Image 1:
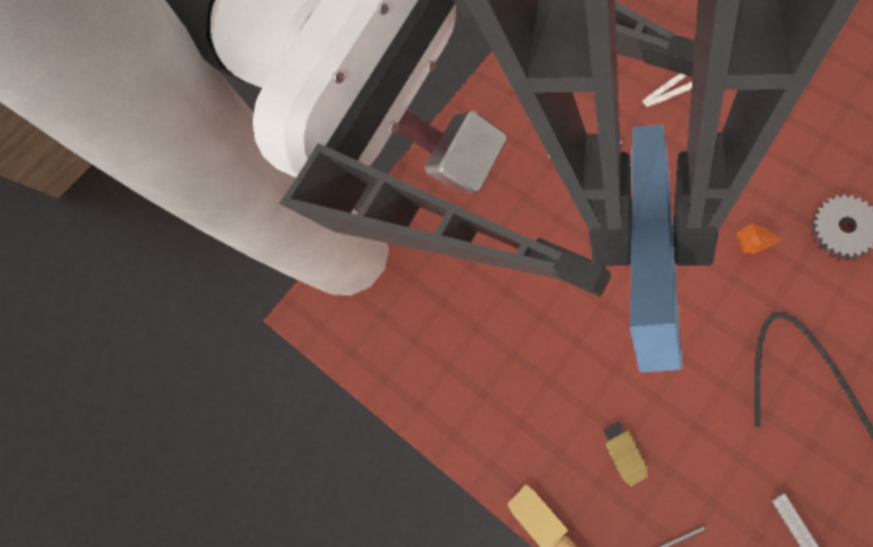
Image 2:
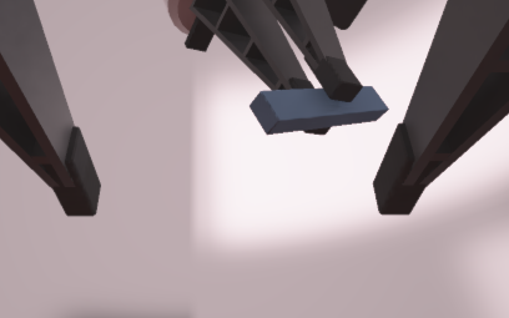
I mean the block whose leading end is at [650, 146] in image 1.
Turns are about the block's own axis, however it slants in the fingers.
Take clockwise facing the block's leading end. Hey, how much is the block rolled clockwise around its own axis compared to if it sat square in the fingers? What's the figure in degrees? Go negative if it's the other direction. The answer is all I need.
7.3
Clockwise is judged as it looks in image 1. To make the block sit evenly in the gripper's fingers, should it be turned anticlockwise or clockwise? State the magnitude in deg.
7.3 degrees clockwise
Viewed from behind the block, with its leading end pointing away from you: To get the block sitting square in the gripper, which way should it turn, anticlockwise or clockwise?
clockwise
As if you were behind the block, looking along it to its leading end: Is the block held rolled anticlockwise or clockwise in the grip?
anticlockwise
